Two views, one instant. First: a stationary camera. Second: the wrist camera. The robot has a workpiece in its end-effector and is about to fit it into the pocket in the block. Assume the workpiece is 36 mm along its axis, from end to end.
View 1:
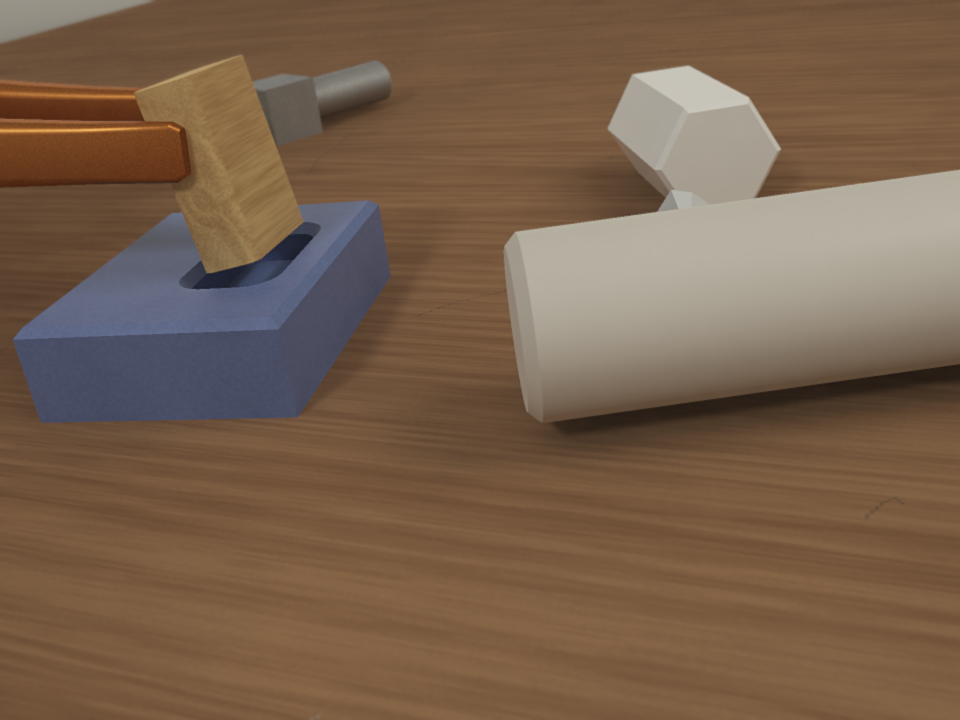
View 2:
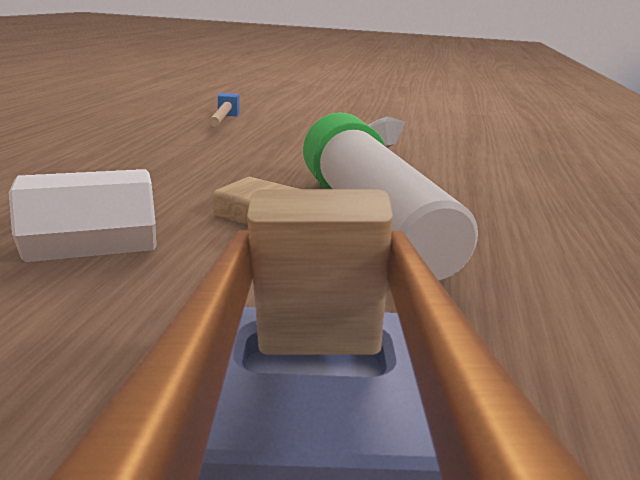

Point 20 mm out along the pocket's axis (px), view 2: [319, 269]
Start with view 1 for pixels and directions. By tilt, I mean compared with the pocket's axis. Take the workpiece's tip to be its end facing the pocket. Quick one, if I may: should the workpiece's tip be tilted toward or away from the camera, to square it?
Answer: Away
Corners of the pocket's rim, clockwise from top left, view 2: [248, 323], [381, 328], [390, 371], [239, 366]
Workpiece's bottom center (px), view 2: [319, 335]
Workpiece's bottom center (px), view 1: [257, 246]
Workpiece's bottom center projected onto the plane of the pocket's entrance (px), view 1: [259, 254]
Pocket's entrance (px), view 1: [253, 253]
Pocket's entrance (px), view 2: [315, 346]
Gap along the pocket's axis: 1.8 mm
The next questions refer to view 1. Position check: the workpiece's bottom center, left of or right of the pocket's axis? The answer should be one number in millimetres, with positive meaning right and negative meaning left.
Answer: 1.1
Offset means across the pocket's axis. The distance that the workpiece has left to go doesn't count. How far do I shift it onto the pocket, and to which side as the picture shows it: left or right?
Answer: 1.1 mm to the left
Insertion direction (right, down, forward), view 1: [0.12, 0.89, 0.43]
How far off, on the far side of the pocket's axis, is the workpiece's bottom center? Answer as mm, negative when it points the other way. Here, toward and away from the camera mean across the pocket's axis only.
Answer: -1.7
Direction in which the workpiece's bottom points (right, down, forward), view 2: [0.00, 0.82, 0.57]
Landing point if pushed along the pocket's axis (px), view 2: [319, 342]
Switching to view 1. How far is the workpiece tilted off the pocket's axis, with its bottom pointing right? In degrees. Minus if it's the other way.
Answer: 8
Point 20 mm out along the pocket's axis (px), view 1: [231, 157]
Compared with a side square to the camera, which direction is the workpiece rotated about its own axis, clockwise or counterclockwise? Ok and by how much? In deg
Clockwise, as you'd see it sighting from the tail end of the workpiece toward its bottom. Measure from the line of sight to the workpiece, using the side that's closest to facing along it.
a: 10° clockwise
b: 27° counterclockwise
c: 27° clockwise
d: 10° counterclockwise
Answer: c
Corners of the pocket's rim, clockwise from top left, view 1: [181, 286], [243, 228], [317, 224], [264, 282]
